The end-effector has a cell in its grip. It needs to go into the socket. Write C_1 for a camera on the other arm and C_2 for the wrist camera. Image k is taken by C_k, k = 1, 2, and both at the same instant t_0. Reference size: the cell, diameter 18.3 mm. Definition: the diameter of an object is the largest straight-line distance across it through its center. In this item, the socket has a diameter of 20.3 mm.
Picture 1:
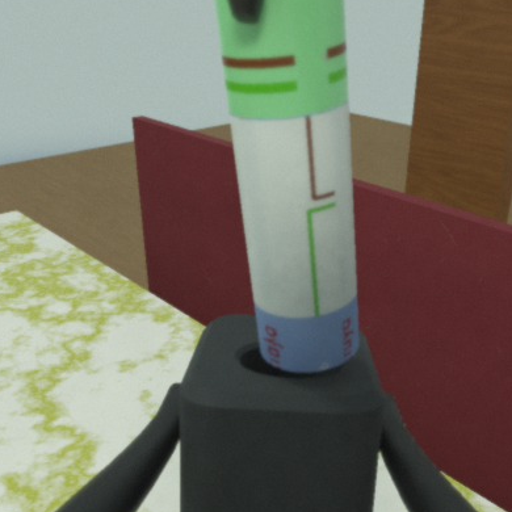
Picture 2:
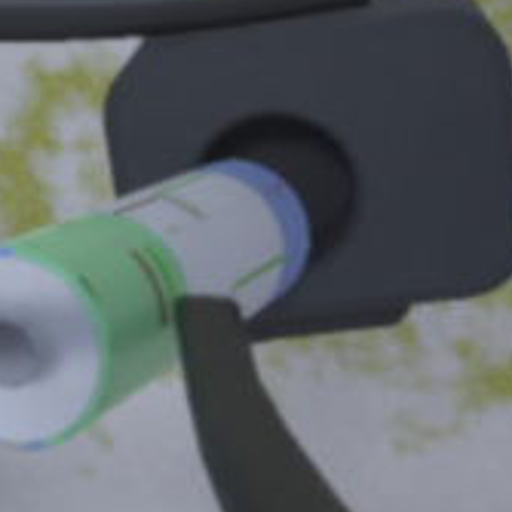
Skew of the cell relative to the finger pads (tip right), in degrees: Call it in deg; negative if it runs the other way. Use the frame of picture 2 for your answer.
23
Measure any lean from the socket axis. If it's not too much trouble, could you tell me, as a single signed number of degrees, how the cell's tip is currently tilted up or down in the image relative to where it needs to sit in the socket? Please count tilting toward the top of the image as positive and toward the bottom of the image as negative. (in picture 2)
-5°
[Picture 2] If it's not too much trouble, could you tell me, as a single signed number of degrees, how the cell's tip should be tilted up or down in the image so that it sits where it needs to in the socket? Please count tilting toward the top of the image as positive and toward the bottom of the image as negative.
+5°
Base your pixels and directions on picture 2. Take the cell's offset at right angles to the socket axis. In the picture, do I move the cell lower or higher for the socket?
Move it higher in the picture.
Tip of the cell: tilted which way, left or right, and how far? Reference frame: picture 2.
14° to the right
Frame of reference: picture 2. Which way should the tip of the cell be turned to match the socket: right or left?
Left
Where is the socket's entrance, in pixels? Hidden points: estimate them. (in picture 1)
(291, 357)
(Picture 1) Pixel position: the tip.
(309, 345)
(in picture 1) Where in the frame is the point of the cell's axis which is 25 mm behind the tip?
(298, 219)
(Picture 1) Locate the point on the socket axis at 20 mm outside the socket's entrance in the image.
(296, 255)
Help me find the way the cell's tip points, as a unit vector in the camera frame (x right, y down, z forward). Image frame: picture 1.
[0.11, 0.85, 0.52]
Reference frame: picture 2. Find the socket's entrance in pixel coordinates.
(274, 196)
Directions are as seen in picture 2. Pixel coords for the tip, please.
(236, 234)
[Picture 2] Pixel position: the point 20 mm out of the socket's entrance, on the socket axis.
(268, 238)
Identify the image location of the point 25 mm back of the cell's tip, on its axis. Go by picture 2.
(167, 269)
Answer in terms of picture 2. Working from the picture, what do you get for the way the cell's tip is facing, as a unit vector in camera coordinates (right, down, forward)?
[0.45, -0.14, 0.88]
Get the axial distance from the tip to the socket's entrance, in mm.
4.2
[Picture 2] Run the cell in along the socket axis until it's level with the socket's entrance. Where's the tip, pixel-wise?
(238, 225)
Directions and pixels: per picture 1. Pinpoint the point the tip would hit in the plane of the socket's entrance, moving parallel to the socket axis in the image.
(308, 367)
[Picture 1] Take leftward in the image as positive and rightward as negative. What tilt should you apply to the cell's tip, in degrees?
7°
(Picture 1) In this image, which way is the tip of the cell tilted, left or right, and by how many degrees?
Right, 7 degrees
